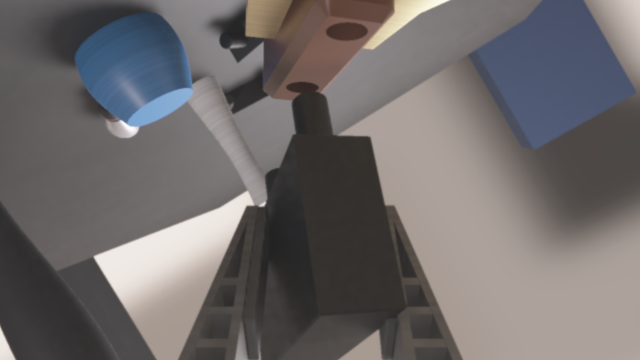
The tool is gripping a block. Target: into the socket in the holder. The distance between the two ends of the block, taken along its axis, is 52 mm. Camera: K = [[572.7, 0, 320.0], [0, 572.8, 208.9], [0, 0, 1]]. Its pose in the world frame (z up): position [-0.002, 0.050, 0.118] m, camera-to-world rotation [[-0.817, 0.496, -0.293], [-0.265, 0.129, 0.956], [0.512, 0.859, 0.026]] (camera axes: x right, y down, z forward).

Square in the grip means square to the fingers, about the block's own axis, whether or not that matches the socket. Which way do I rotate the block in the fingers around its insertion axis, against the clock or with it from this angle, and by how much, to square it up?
Against the clock, 15.4°

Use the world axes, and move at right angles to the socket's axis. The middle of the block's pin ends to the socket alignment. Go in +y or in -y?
-y

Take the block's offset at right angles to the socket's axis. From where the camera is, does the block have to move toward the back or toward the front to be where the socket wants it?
front

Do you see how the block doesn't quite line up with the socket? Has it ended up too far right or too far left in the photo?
It's ended up too far left.

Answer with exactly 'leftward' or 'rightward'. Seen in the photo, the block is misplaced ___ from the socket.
leftward

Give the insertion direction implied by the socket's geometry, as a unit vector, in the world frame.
[-0.53, 0.00, -0.85]

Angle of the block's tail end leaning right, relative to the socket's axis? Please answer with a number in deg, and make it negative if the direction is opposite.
7.7

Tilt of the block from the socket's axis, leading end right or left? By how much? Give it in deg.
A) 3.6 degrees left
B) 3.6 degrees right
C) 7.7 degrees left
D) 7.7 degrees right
C

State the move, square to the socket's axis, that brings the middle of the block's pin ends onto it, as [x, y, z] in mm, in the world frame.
[-2.3, -17.9, 1.4]

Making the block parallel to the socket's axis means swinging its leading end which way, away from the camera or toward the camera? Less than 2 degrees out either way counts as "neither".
Toward

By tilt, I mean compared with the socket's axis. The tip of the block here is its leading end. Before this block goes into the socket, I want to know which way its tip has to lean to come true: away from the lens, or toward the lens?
Toward the lens
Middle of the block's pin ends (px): x=292, y=140
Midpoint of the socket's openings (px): x=321, y=63
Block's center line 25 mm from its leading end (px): x=305, y=232
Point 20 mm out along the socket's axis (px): x=322, y=150
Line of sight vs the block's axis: 58.1 degrees
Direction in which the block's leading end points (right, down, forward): [-0.14, -0.90, 0.42]
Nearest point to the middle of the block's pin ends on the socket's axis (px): x=321, y=122
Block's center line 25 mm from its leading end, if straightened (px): x=292, y=240
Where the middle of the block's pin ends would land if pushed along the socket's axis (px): x=292, y=88
